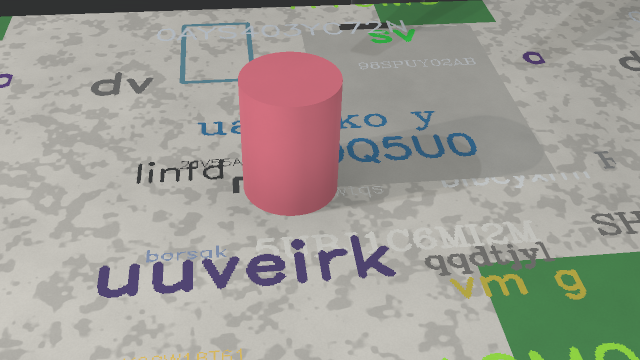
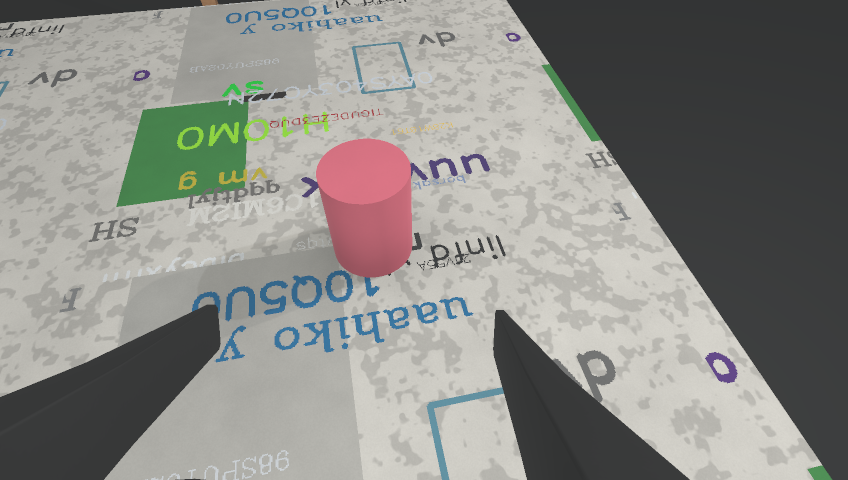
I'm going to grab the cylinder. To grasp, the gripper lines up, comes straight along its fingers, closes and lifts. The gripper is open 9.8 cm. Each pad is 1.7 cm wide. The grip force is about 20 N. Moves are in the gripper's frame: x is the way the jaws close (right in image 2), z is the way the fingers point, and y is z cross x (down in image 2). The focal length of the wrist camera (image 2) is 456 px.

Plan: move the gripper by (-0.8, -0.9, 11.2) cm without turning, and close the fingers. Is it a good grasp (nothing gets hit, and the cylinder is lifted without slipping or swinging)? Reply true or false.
true

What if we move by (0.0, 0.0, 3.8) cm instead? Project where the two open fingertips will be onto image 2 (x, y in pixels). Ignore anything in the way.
(258, 291) and (481, 295)

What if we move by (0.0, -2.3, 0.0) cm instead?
(214, 264) and (497, 269)
